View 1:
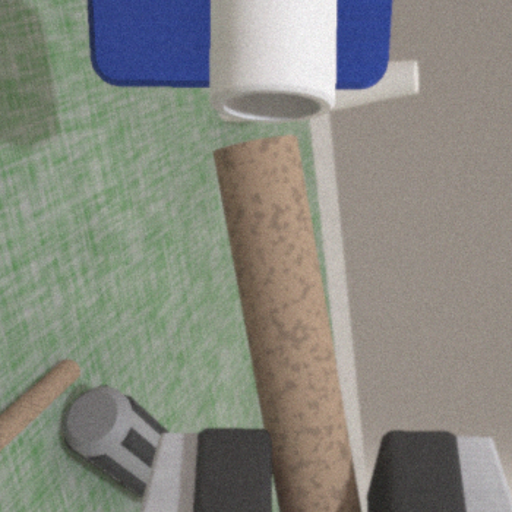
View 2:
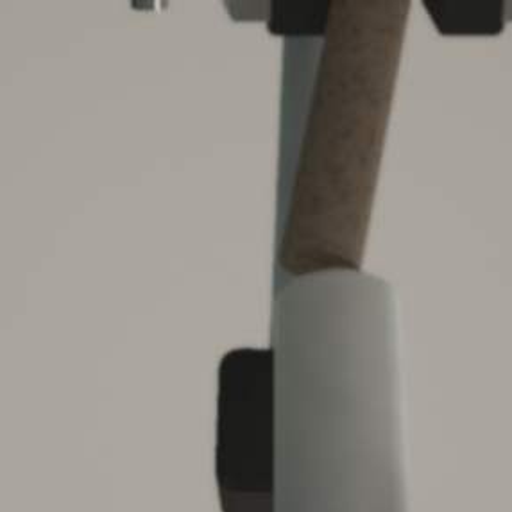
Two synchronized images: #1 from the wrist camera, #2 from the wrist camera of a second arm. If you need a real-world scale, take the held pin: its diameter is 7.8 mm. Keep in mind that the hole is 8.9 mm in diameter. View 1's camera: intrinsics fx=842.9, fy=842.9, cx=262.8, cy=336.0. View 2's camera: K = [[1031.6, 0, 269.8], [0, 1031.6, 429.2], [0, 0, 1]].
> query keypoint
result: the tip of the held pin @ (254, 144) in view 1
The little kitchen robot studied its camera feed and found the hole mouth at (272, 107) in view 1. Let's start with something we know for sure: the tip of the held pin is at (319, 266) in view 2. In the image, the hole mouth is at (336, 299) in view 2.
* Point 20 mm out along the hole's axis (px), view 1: (269, 327)
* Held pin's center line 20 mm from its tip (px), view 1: (293, 359)
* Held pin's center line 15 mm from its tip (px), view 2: (347, 124)
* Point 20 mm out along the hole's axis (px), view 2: (331, 120)
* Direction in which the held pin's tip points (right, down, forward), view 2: [-0.19, 0.95, -0.25]
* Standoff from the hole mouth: 3 mm
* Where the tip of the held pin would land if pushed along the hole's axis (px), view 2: (319, 299)
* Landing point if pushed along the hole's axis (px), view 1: (255, 107)

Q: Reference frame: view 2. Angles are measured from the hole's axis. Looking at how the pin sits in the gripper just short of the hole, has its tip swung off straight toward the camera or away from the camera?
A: Its tip has swung 6° away from the camera.

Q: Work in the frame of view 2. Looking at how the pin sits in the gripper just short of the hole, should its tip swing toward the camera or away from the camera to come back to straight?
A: Its tip should swing 6° toward the camera.

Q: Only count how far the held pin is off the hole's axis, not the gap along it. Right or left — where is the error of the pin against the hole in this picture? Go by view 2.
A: Left

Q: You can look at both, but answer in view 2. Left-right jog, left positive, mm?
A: -2 mm

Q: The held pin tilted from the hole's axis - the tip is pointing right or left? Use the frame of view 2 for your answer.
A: Left

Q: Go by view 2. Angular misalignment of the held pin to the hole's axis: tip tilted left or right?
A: Left
